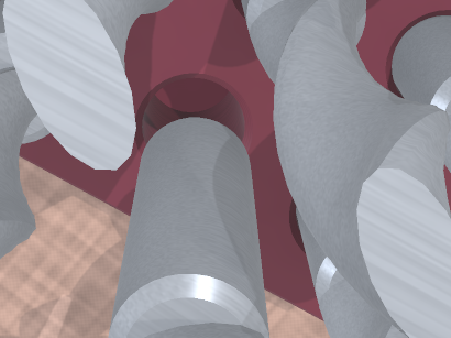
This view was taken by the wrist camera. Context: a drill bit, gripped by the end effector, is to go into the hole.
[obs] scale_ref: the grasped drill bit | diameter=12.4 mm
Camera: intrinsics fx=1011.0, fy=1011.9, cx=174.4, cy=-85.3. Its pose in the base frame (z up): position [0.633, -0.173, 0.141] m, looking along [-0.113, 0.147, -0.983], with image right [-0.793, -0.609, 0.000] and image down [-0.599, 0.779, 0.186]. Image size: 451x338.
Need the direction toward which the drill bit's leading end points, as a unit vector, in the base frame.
[-0.07, 0.03, -1.00]

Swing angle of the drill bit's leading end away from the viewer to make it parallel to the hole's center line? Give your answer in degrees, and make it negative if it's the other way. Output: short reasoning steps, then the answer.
If it were straight, the drill bit would be seen about 25° from end-on
It's seen about 21° from end-on
Its rear end leans 25 - 21 = 4° toward the viewer, so its leading end points away from the viewer
Final answer: -4

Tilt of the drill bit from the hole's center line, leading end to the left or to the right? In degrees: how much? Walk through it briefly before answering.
Leading end at (195, 166)
30 mm back along its center line: (190, 299)
If it were straight, that would be at (202, 320)
The difference has a component of 10.8 px to the left
At about 11.93 px/mm, that's 10.8 / 11.93 = 0.9 mm
Its rear end leans asin(0.9 / 30) = 2° that way, so its leading end points to the right
Final answer: Right, 2°

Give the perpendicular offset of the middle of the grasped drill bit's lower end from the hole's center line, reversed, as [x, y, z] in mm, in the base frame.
[0.0, 0.0, 0.0]

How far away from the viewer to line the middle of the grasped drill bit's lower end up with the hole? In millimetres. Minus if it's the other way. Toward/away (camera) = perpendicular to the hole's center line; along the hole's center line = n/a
0.0
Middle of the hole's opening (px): (193, 129)
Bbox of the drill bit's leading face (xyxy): [151, 124, 239, 208]
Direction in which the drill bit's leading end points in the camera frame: [0.03, -0.12, 0.99]
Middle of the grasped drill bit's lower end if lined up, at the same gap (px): (195, 166)
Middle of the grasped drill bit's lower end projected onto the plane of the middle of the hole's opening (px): (193, 130)
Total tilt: 4°
